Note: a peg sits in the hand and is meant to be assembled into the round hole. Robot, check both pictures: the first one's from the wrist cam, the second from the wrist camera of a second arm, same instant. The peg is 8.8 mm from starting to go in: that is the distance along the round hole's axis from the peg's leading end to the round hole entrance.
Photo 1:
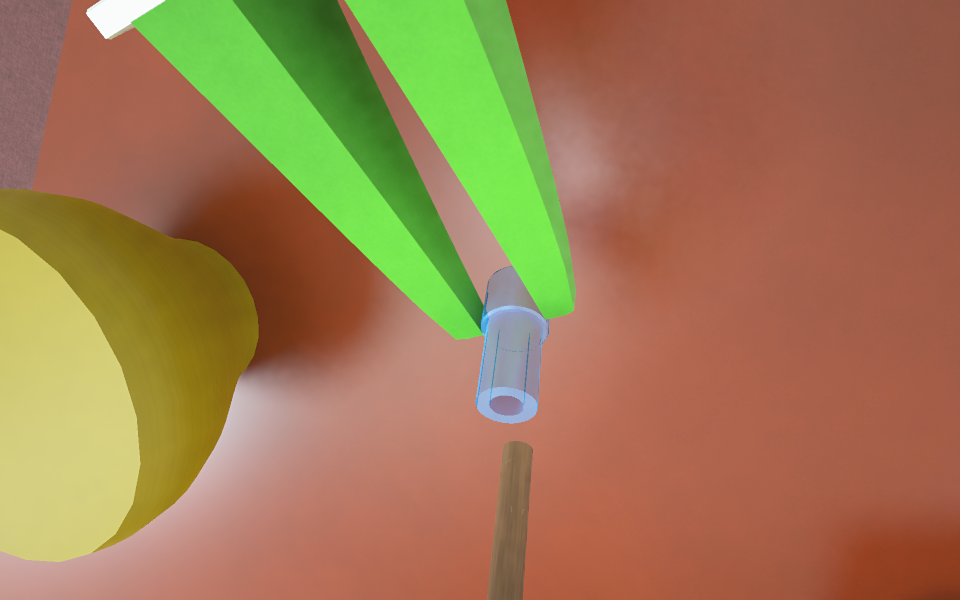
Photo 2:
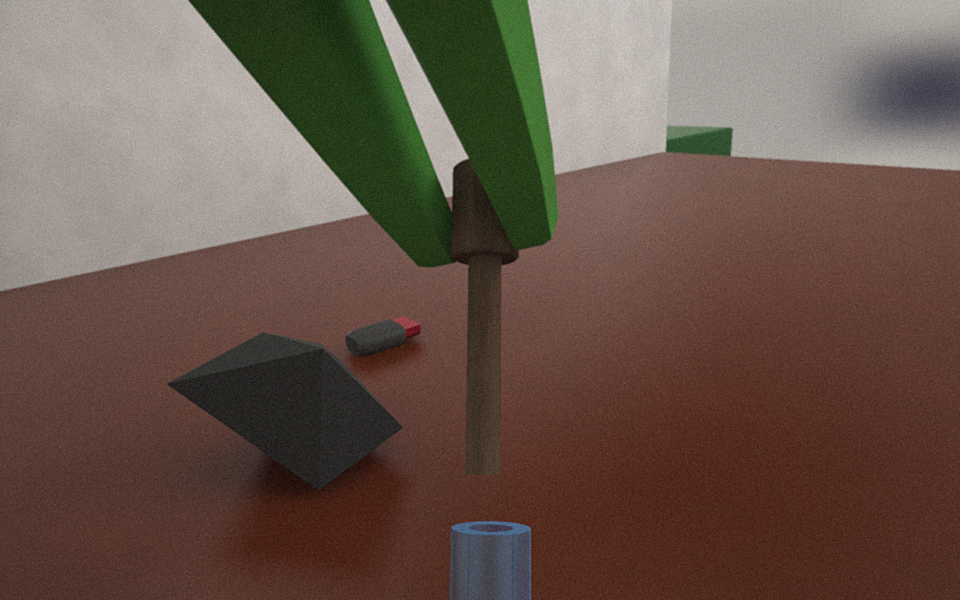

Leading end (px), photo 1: (517, 449)
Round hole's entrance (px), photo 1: (506, 405)
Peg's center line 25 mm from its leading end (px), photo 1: (507, 566)
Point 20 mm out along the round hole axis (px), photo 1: (497, 488)
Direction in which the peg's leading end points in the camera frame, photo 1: [0.12, -0.72, 0.69]
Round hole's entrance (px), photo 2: (491, 527)
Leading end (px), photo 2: (482, 473)
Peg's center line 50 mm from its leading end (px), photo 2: (485, 212)
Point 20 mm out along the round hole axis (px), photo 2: (492, 411)
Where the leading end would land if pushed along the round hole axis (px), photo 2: (482, 523)
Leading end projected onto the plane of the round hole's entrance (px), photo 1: (520, 414)
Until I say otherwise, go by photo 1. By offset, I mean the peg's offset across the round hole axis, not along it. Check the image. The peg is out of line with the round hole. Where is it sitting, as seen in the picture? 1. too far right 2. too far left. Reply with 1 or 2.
1
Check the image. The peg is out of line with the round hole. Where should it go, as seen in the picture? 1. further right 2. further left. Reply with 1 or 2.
2
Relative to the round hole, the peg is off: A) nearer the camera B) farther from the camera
B
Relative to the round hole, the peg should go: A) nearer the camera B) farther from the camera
A
